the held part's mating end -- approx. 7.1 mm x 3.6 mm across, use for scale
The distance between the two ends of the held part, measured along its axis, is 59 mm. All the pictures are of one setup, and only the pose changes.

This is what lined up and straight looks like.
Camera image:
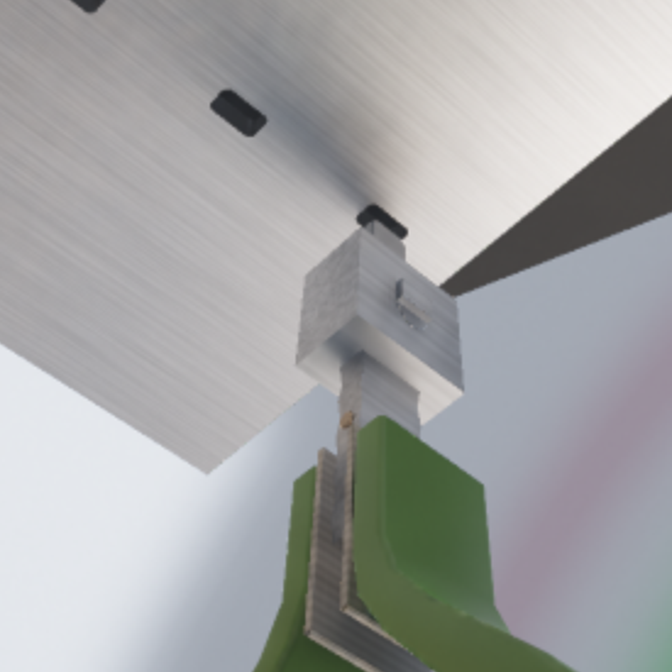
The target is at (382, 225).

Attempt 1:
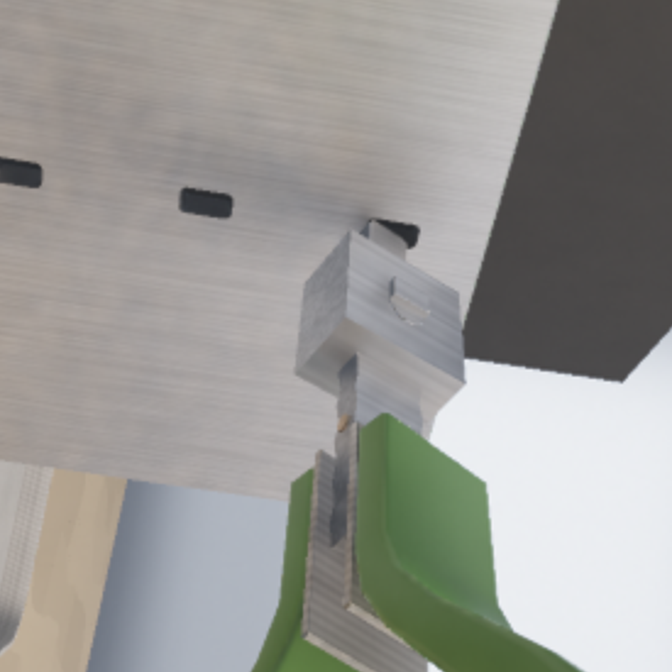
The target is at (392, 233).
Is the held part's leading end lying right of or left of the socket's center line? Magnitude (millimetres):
Left, 2 mm
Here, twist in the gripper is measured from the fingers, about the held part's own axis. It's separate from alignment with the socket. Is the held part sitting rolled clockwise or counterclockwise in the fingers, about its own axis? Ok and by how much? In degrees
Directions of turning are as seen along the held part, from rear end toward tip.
Counterclockwise, 8 deg
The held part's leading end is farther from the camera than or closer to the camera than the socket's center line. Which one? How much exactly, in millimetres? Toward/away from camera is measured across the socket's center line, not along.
0 mm
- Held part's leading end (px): (382, 234)
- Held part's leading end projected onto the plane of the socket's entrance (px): (382, 232)
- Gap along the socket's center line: 1 mm

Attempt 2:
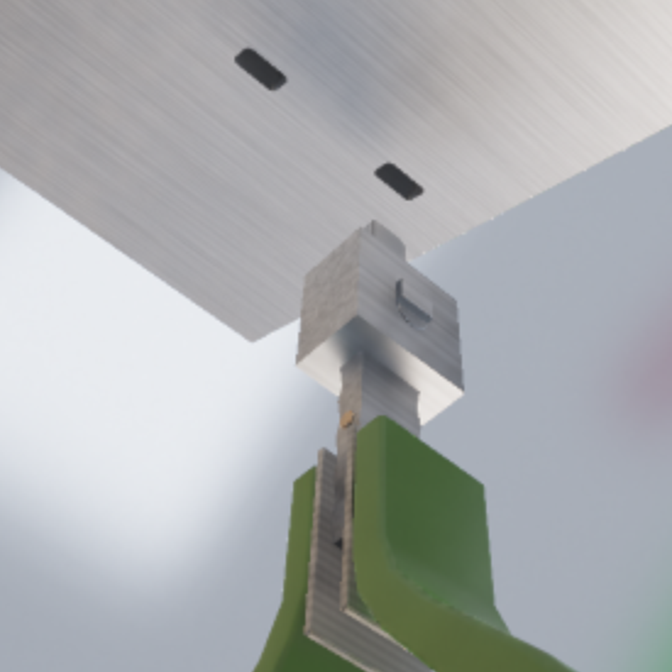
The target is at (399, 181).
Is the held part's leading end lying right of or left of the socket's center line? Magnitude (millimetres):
0 mm
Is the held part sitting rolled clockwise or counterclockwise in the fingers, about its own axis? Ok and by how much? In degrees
0 deg
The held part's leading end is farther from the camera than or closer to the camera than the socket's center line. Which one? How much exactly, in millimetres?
0 mm
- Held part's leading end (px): (382, 234)
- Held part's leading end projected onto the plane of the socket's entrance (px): (399, 183)
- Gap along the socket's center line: 11 mm

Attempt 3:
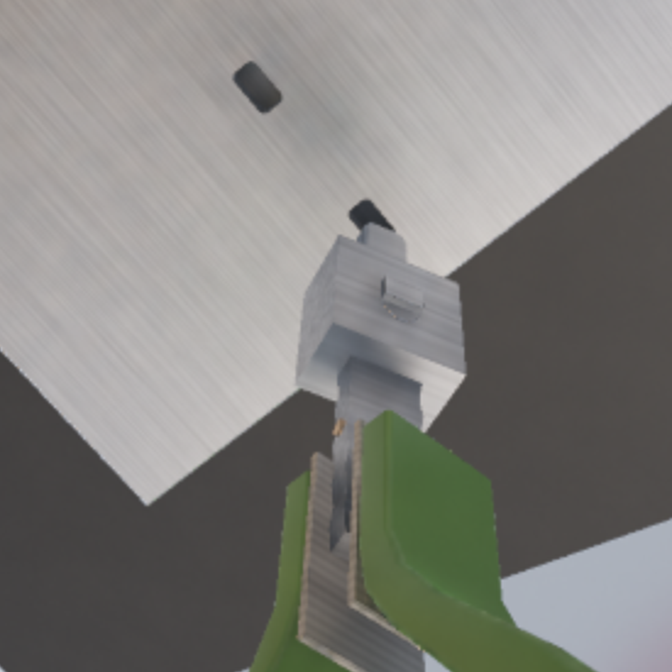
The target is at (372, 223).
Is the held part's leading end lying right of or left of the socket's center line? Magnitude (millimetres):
Right, 1 mm
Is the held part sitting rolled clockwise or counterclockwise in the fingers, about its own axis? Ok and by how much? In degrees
Counterclockwise, 17 deg
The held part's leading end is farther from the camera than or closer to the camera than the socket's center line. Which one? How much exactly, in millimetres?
Closer, 1 mm
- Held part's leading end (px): (381, 235)
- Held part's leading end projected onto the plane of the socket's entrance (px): (380, 216)
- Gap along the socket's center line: 11 mm

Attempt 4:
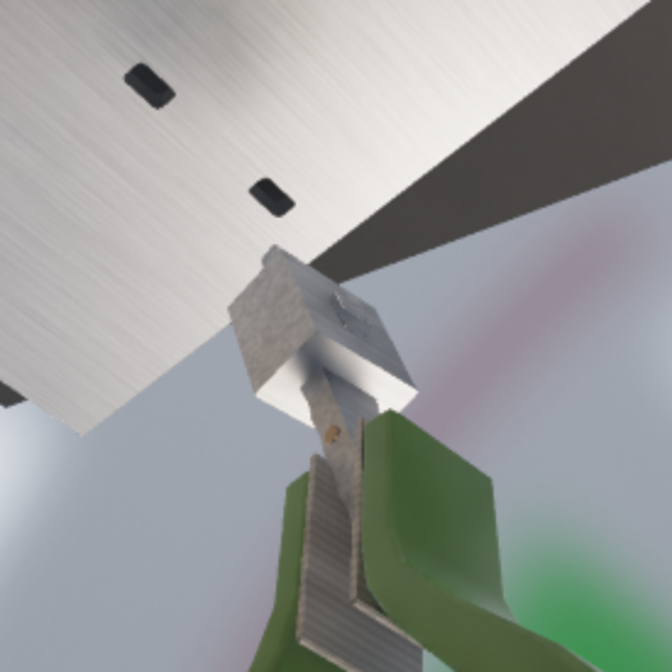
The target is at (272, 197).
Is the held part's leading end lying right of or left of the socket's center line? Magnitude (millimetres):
Right, 1 mm
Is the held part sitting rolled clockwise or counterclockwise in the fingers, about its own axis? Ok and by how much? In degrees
Clockwise, 3 deg
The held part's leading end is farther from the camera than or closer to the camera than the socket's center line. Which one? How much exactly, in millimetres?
Closer, 2 mm
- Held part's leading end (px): (281, 258)
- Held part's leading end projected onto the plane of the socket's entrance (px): (275, 185)
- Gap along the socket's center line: 21 mm

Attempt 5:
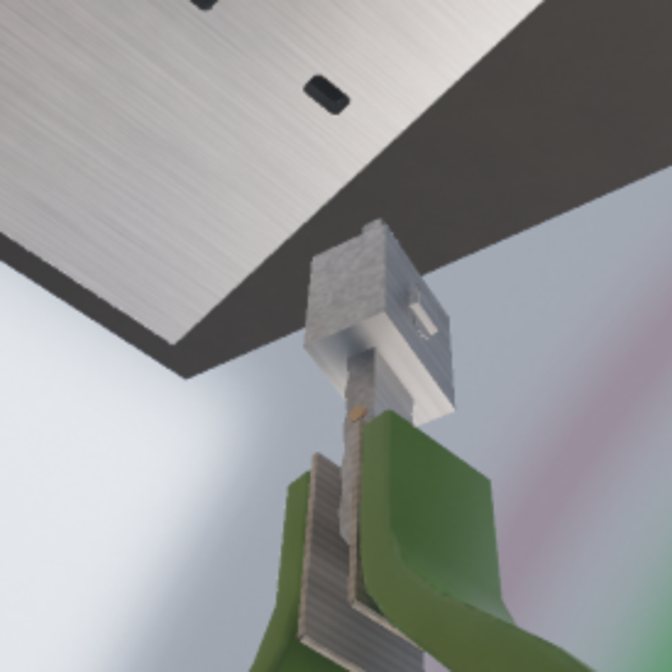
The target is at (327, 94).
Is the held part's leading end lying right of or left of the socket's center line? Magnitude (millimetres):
Right, 9 mm
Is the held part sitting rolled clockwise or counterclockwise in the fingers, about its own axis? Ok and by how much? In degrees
Clockwise, 17 deg
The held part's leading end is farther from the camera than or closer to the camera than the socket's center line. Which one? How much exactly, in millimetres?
Farther, 8 mm
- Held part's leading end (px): (382, 234)
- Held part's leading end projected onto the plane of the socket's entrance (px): (378, 136)
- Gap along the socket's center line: 30 mm

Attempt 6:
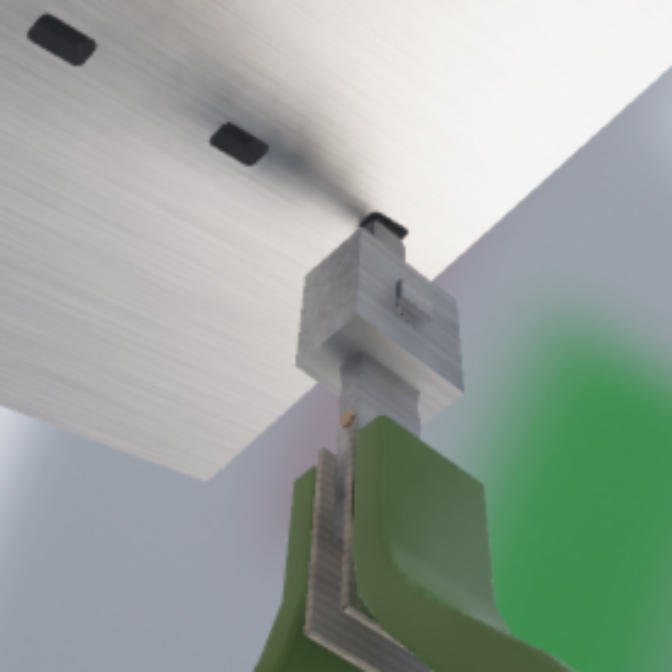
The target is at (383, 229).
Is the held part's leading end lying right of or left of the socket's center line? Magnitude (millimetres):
0 mm
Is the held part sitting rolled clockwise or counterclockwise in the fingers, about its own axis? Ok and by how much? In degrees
0 deg
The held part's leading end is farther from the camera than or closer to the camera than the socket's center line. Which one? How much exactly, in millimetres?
0 mm
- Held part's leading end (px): (382, 234)
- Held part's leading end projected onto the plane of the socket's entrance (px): (380, 230)
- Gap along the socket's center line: 1 mm
